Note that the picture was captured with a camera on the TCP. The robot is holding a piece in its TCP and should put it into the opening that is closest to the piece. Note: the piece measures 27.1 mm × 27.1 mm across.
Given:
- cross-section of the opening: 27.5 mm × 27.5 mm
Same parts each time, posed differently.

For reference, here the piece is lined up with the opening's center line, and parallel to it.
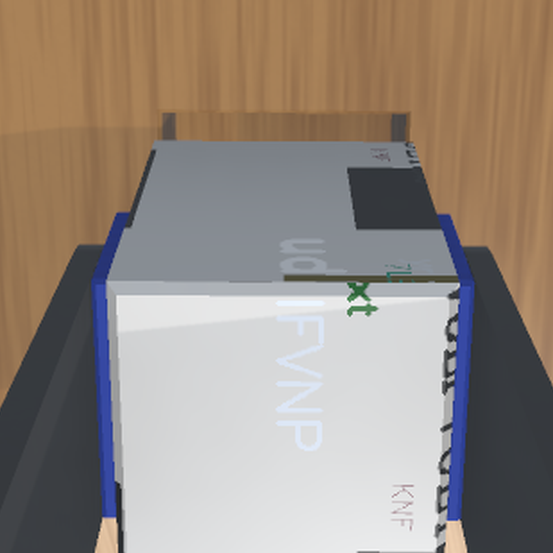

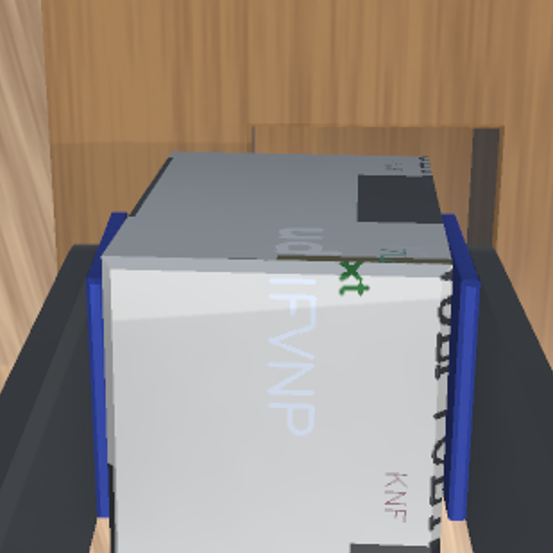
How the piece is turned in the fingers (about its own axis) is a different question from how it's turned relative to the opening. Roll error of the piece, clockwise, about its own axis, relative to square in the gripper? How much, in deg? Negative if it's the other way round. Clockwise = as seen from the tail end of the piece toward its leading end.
0
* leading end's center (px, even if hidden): [298, 274]

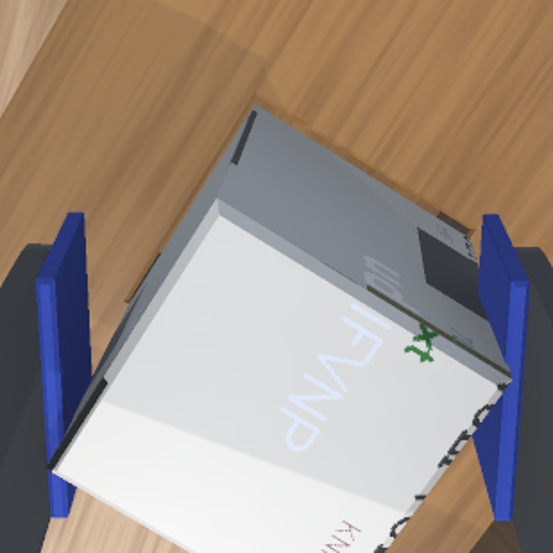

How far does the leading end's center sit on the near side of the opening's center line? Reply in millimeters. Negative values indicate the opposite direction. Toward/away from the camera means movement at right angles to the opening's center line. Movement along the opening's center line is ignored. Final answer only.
0.1

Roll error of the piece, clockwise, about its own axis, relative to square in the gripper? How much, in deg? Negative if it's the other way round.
32
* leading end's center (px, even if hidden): [296, 272]

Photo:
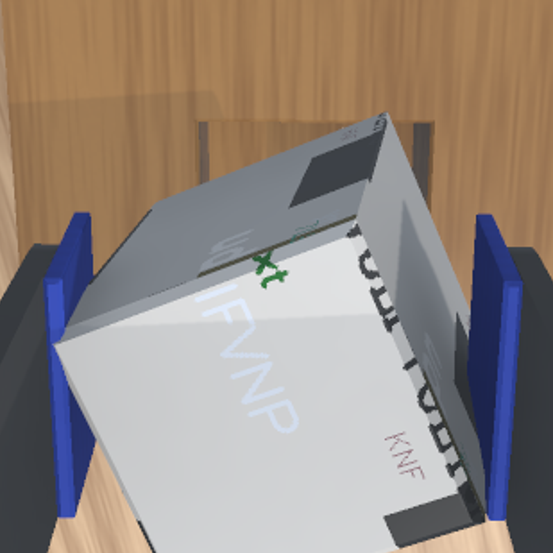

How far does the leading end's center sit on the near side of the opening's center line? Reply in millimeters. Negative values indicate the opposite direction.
2.2

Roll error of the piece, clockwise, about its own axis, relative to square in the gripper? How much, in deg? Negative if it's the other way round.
-24
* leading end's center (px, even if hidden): [319, 268]

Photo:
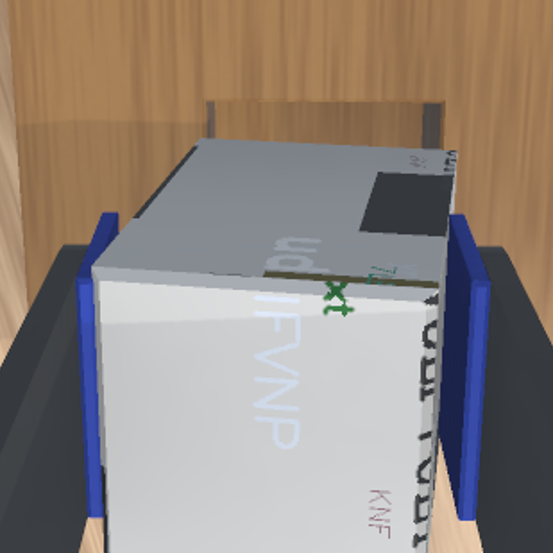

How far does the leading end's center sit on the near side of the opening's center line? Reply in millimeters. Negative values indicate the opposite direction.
0.0

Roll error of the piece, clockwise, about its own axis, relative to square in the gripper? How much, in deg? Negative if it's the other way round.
0
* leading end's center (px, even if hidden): [325, 262]

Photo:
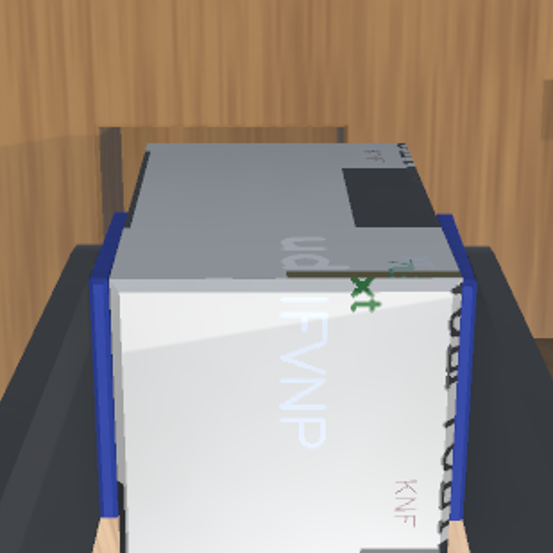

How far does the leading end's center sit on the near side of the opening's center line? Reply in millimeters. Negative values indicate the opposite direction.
1.2

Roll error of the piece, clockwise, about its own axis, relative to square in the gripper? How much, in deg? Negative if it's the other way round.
0
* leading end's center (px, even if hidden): [276, 261]

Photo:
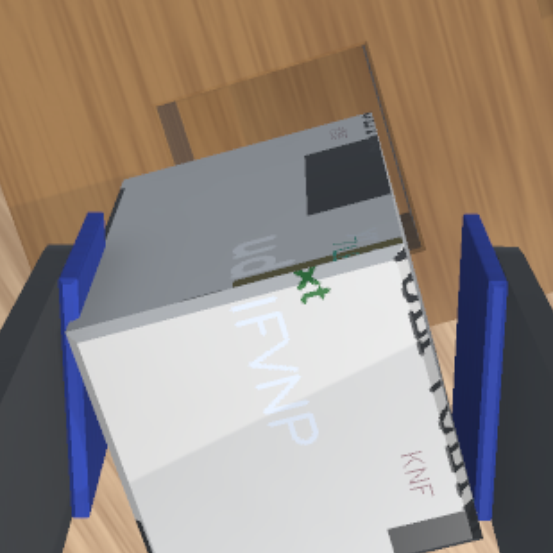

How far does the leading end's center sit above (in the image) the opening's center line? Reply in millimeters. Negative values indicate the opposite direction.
-2.9

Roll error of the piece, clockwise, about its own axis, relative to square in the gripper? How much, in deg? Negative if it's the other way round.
-16
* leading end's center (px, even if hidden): [281, 259]

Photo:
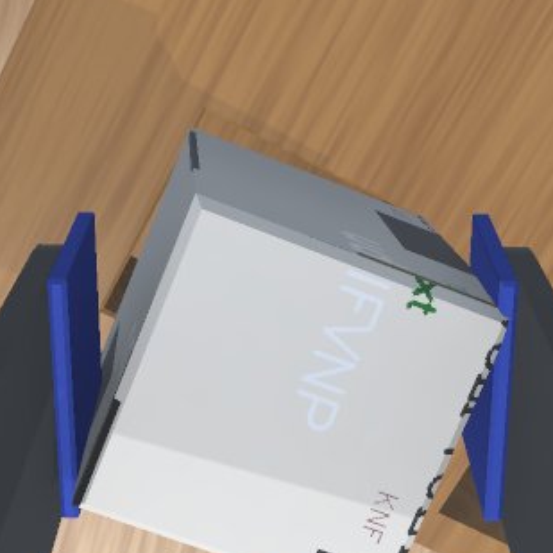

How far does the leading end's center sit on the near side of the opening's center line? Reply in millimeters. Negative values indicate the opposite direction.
2.0

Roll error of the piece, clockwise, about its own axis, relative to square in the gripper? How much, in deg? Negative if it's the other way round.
22
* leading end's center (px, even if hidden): [261, 285]
